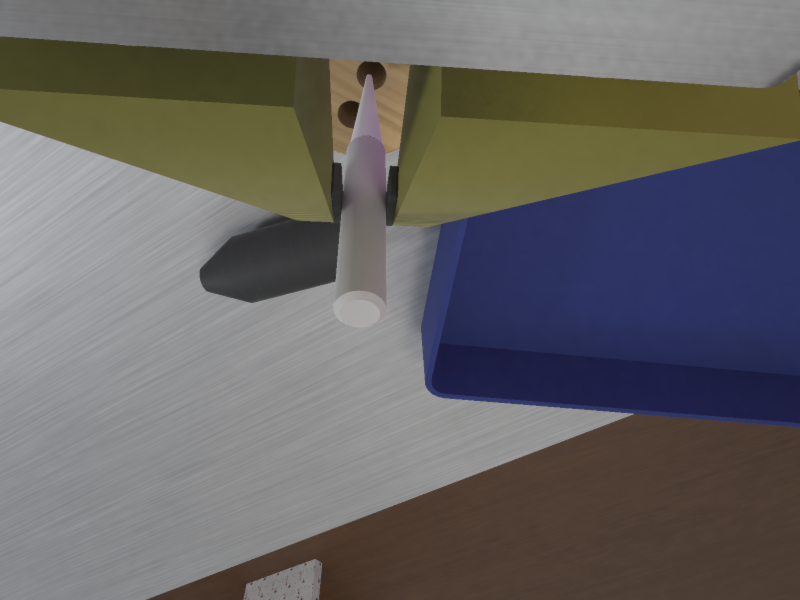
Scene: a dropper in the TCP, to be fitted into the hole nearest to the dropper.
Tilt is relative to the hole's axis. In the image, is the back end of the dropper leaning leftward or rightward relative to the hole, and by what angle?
Rightward, 3.5°

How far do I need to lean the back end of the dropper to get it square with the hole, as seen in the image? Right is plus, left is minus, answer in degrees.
-3.5°

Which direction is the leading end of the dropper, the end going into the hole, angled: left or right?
left

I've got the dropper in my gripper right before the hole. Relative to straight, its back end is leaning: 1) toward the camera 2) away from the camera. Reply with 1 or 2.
2

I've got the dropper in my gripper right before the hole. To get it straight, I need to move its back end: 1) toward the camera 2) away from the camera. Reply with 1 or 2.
1
